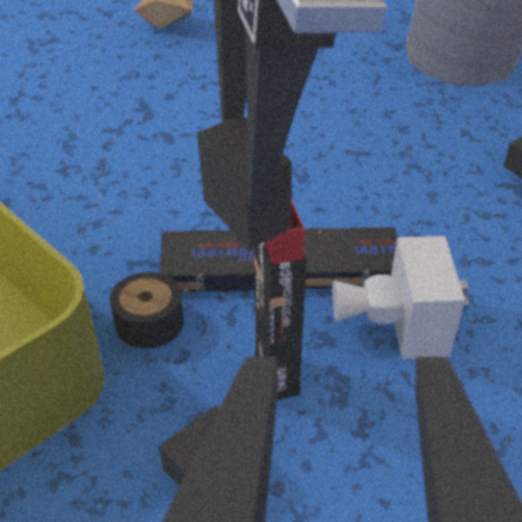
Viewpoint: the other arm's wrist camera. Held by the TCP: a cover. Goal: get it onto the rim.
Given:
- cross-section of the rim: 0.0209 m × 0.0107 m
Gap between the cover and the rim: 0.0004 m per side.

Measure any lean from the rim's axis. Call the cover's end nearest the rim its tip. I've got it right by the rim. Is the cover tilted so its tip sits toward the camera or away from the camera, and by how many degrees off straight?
Tip away from the camera, 5°
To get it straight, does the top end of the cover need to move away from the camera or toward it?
Away
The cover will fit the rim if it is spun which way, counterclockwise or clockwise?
clockwise
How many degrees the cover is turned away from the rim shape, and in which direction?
20° counterclockwise
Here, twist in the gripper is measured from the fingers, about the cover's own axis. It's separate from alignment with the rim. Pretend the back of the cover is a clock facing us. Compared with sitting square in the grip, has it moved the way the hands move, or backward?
It has moved backward, 20°.
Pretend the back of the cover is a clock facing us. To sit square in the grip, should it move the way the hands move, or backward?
It should move the way the hands move, 20°.
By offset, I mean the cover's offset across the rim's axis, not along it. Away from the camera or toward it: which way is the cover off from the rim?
toward
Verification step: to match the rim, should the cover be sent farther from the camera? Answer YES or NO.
YES
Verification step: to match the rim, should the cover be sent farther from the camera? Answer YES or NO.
YES
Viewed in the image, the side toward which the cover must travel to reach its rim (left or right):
Right
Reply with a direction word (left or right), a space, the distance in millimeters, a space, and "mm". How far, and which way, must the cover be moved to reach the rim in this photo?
right 11 mm
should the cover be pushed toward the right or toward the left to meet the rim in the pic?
toward the right
